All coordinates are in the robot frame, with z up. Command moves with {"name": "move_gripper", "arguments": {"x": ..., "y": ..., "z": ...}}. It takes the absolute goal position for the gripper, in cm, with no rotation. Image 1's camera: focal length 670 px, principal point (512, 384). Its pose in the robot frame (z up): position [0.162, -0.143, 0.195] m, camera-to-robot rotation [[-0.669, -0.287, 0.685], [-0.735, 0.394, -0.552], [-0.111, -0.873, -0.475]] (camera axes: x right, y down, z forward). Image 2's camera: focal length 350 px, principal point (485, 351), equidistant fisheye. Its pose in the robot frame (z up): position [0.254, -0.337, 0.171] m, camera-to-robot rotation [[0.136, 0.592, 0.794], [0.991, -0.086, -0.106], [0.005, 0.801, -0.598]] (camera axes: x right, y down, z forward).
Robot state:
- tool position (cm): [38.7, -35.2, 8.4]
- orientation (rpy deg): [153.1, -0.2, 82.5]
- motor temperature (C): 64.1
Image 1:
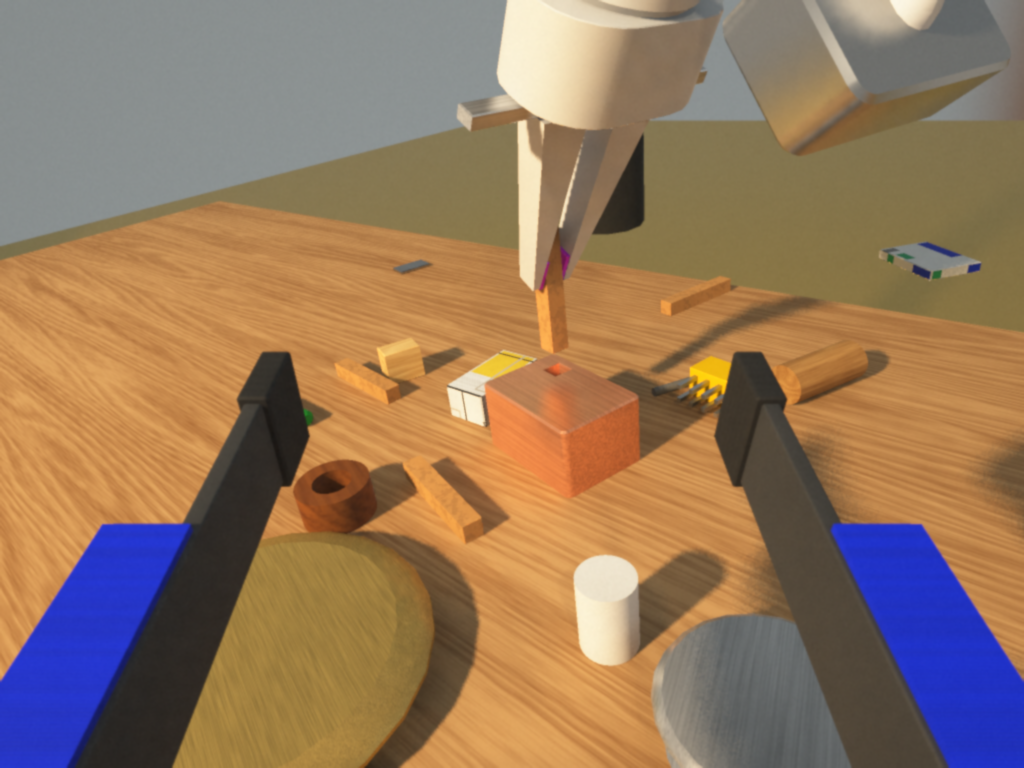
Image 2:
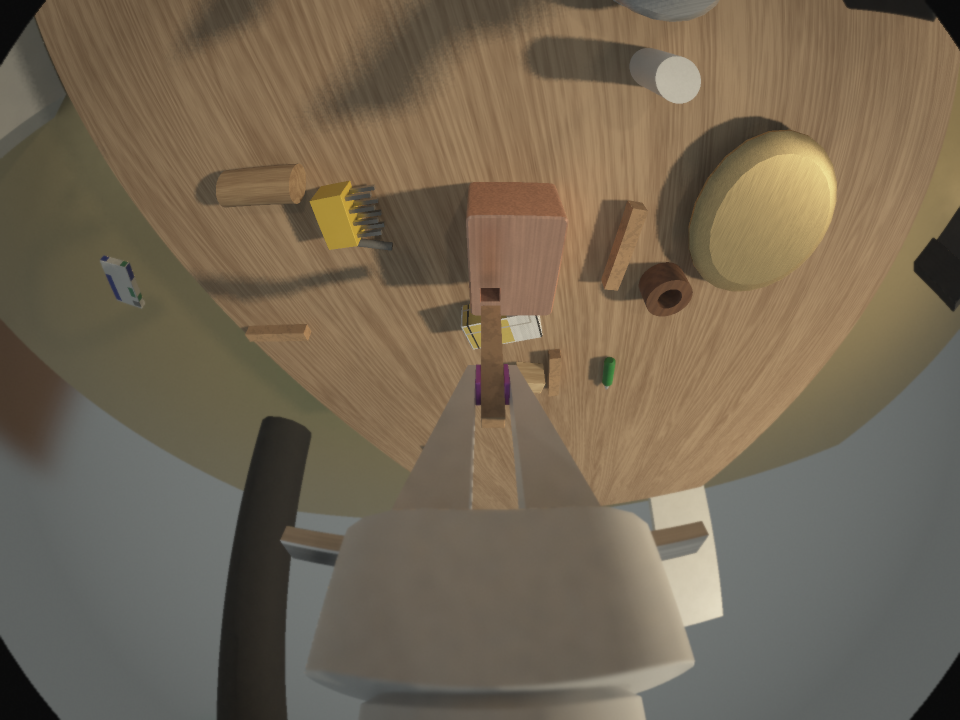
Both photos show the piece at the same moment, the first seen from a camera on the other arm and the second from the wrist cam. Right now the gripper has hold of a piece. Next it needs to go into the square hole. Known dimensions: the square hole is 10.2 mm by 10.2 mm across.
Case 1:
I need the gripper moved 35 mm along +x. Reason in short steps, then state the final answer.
Now at [38.7, -35.2, 8.4]
Move by [3.5, 0.0, 0.0]
x: 38.7 + 3.5 = 42.2
y: -35.2 + 0.0 = -35.2
z: 8.4 + 0.0 = 8.4
Answer: {"name": "move_gripper", "arguments": {"x": 42.2, "y": -35.2, "z": 8.4}}
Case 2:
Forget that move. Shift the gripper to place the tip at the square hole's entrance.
{"name": "move_gripper", "arguments": {"x": 38.7, "y": -35.2, "z": 7.2}}
